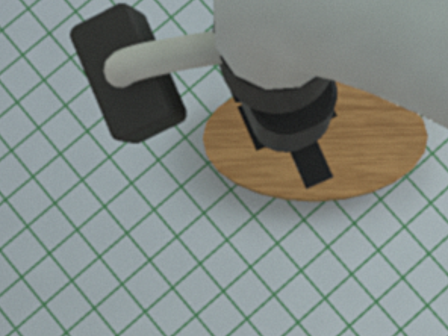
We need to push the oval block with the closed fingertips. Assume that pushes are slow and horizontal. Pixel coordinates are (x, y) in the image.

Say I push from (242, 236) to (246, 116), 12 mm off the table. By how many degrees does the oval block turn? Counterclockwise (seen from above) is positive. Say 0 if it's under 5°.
-35
